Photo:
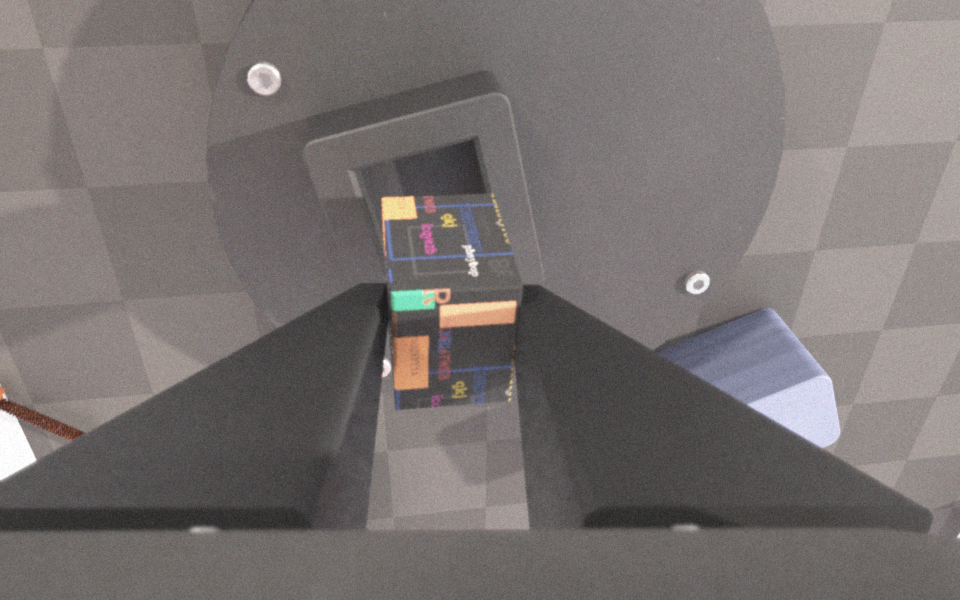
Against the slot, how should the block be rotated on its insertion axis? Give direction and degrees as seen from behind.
Anticlockwise 14°
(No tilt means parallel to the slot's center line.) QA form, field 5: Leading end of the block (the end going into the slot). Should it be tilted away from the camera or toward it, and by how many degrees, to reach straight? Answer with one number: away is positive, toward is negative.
5°
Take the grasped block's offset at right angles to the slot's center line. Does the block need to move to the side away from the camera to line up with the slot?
No
